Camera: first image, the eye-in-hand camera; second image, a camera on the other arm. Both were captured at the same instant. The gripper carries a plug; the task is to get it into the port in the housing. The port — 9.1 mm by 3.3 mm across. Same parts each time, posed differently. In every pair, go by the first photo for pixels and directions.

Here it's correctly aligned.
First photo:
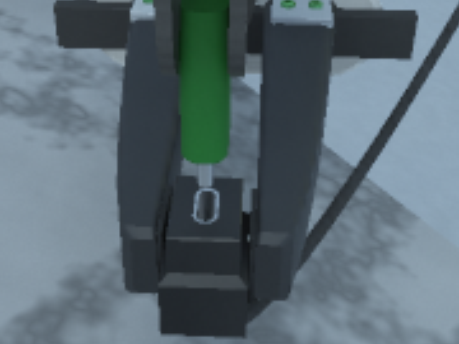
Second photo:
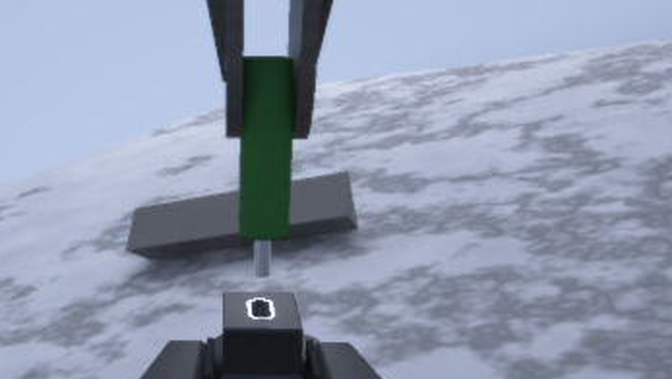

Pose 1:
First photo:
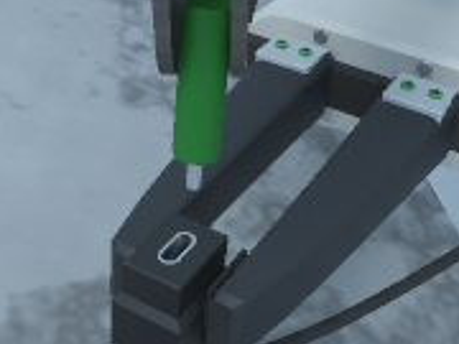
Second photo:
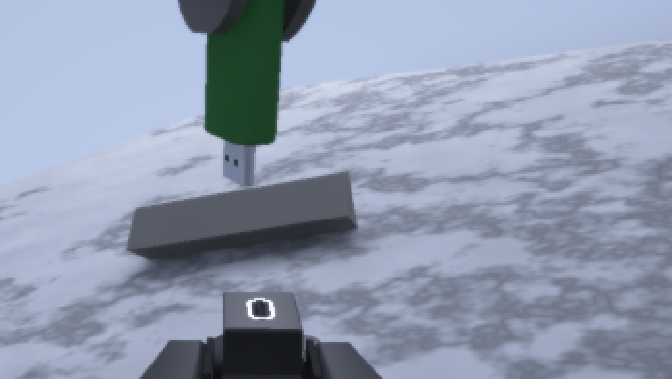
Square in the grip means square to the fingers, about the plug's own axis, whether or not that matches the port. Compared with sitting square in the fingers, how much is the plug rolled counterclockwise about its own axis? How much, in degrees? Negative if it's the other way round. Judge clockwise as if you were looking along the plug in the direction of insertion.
0

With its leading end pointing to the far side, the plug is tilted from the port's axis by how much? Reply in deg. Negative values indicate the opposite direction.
-3

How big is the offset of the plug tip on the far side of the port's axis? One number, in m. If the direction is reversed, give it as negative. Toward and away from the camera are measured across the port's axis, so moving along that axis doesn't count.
-0.0051
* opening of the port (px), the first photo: (177,247)
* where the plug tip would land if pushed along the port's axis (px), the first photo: (186,266)

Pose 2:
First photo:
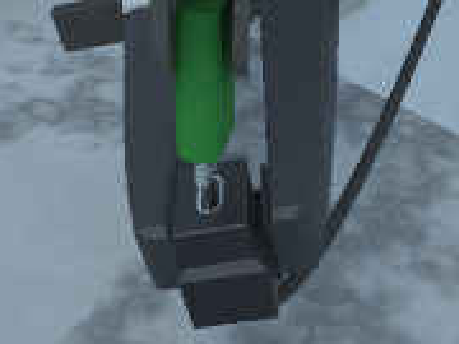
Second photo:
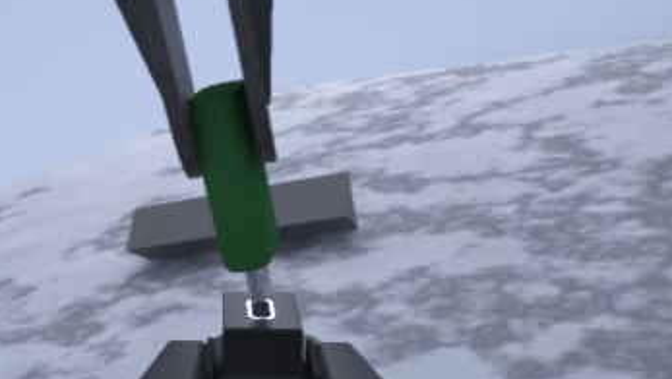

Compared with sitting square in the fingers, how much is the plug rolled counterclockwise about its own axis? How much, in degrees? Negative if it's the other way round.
-11

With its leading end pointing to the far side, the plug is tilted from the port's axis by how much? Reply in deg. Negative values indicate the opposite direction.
-1

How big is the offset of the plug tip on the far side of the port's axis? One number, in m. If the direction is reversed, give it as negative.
0.0015

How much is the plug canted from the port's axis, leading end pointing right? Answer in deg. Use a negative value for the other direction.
-14
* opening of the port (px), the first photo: (210,194)
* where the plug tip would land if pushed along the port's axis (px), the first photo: (210,188)

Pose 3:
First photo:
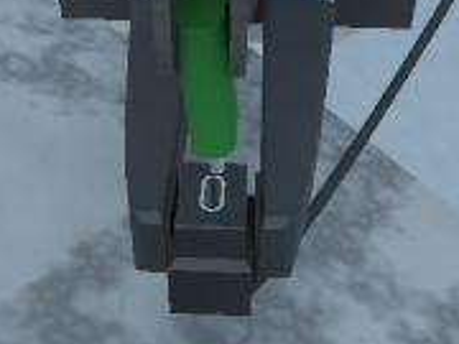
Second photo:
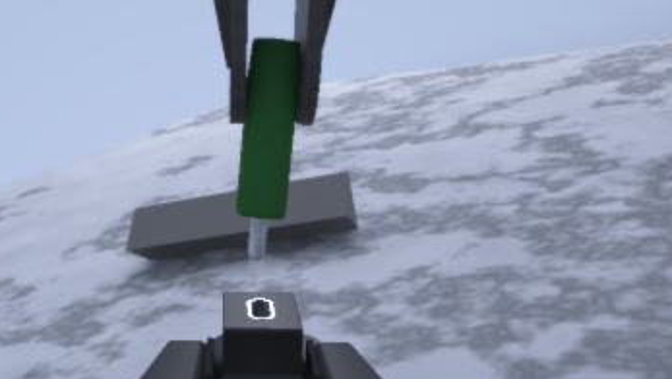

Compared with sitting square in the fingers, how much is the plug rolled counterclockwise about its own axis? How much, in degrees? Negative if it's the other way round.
0

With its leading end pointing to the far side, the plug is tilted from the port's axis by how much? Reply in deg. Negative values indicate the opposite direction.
7

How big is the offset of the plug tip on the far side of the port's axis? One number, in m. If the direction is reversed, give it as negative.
-0.0009

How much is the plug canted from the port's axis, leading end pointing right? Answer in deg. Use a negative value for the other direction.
5
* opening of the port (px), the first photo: (212,192)
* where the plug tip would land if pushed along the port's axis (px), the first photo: (218,195)
